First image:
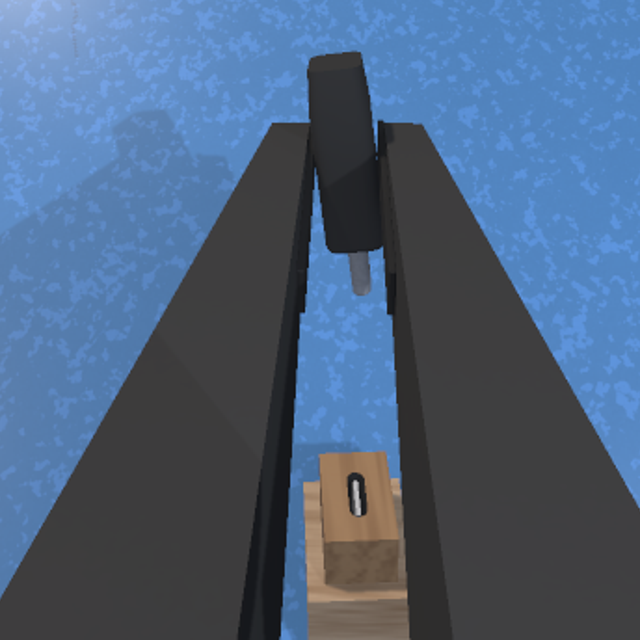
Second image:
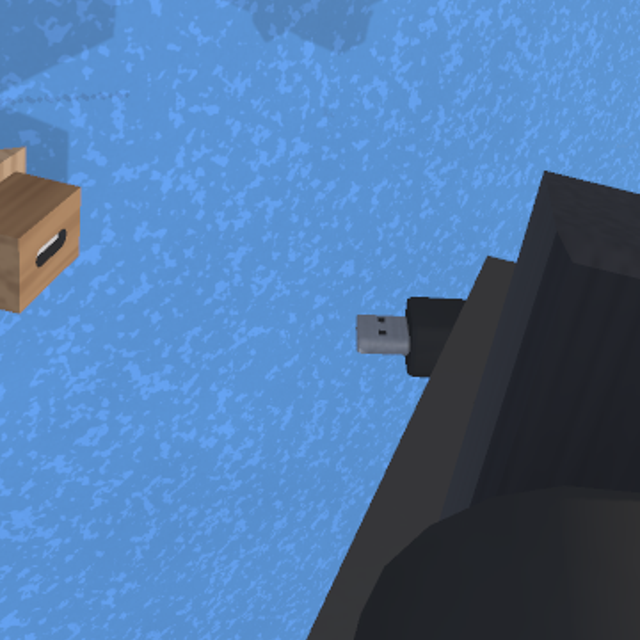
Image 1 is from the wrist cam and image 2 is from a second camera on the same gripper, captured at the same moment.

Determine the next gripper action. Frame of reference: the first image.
Swing the held workpiece's tail end 7° right and 9° toward the camera, pivoting on its tip. Twist it 5° counterclockwise, as seen from its tail end. Move the held workpiece 3.2 mm away from the camera. Then slide it straight in.
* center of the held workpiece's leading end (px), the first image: (362, 282)
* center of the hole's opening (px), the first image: (357, 494)
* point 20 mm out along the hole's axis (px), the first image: (358, 398)
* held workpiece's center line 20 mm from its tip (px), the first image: (345, 145)
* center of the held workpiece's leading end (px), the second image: (356, 333)
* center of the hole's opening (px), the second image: (51, 247)
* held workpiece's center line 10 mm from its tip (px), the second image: (429, 336)
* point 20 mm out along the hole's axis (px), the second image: (194, 281)
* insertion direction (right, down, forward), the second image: [-0.97, -0.23, -0.05]
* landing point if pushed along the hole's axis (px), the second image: (40, 258)
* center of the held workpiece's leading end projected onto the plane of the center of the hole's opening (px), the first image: (359, 510)
